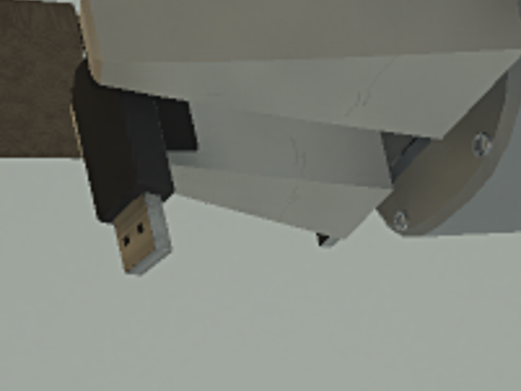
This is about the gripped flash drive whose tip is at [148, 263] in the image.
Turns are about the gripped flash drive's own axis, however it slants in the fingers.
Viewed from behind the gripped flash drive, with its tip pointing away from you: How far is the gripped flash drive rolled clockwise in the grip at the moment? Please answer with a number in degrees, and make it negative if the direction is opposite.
-24
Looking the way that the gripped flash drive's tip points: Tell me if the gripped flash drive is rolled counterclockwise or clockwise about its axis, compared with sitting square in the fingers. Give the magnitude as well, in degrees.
Counterclockwise, 24 degrees
